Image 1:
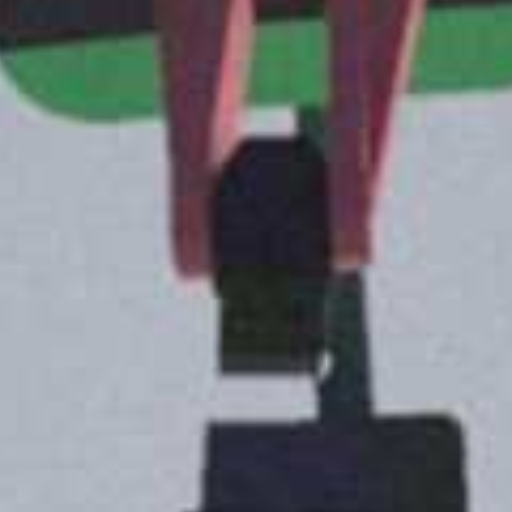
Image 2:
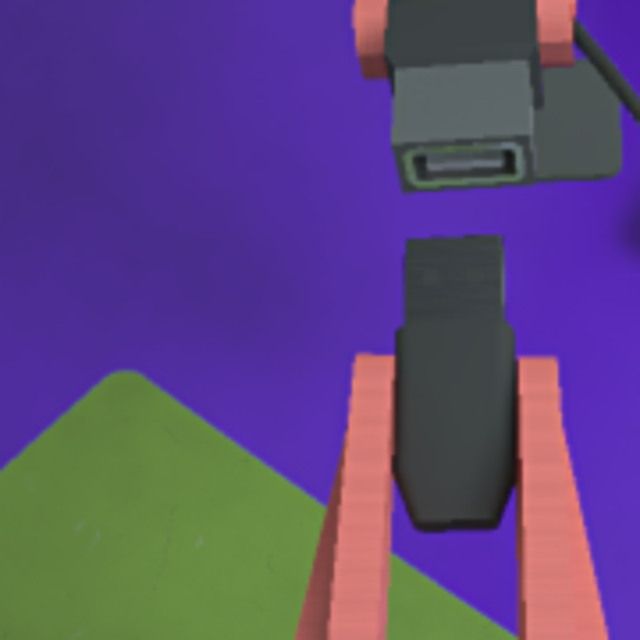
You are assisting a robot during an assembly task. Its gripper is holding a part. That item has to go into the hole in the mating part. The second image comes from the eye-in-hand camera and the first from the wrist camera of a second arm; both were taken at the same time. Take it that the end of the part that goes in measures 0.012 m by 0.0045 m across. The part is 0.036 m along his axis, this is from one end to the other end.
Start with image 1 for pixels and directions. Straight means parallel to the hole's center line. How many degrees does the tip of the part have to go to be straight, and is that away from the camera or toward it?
8°, toward the camera

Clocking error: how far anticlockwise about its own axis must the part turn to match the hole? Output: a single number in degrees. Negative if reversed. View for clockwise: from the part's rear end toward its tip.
+1

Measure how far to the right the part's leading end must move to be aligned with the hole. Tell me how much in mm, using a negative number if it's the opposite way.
+1.7

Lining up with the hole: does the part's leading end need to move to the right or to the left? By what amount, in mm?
1.7 mm right

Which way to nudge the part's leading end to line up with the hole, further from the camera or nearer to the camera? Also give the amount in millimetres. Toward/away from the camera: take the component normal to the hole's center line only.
4.9 mm further

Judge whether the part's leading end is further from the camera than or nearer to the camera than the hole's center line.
Nearer

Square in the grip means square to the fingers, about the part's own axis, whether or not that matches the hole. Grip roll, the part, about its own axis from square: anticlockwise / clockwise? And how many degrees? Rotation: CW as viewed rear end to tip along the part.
6 degrees anticlockwise
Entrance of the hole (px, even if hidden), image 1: (284, 452)
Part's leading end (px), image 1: (271, 366)
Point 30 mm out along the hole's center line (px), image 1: (287, 280)
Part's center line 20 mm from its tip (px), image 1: (273, 237)
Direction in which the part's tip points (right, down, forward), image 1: [-0.01, 0.83, -0.56]
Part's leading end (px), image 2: (455, 244)
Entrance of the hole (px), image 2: (464, 164)
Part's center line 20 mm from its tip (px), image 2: (455, 394)
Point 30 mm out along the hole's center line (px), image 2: (462, 371)
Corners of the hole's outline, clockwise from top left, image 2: (411, 154), (514, 148), (517, 175), (416, 181)
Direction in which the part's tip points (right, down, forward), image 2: [0.00, -0.90, 0.43]
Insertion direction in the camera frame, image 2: [0.01, -0.83, 0.55]
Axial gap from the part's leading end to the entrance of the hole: 8.5 mm
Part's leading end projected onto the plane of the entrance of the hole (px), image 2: (455, 191)
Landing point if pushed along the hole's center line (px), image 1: (269, 419)
